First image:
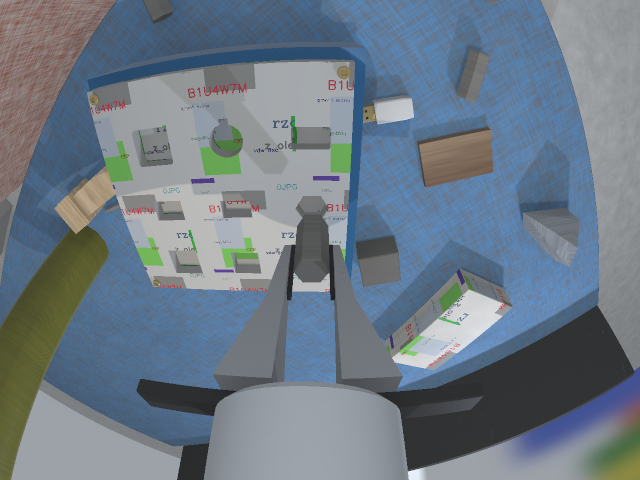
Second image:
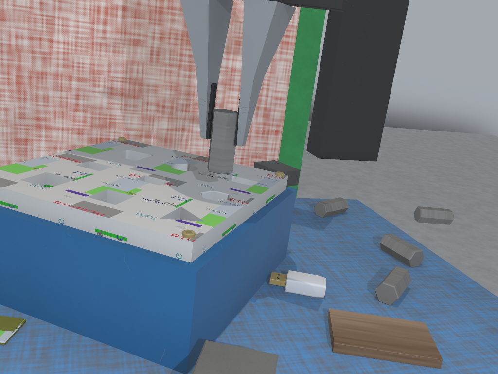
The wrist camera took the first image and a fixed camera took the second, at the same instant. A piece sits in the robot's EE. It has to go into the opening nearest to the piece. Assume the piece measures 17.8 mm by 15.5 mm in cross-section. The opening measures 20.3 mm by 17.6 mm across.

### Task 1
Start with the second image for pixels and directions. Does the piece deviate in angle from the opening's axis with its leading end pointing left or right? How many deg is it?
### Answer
0 deg

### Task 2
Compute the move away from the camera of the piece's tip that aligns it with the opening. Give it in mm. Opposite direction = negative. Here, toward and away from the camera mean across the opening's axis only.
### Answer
0.6

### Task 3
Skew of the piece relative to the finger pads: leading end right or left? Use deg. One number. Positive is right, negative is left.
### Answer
0

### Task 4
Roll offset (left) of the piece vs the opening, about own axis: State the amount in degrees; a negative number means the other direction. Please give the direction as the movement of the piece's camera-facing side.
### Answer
0

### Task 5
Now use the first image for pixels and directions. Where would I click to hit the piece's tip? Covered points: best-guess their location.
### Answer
[312, 225]

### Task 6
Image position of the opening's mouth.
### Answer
[311, 208]

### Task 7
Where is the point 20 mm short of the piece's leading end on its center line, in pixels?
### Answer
[312, 247]

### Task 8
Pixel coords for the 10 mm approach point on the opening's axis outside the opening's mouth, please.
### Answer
[311, 217]

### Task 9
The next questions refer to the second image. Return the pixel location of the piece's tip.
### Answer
[219, 170]

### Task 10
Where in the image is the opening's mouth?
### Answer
[215, 195]

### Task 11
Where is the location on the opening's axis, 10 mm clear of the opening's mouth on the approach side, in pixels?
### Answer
[217, 181]

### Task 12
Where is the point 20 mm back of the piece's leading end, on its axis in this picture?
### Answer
[223, 140]

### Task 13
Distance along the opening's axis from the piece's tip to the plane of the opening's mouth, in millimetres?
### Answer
17.2 mm

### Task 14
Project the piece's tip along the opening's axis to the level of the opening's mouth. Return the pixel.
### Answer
[216, 196]

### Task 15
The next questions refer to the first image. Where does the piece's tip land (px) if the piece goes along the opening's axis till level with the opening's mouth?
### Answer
[313, 209]
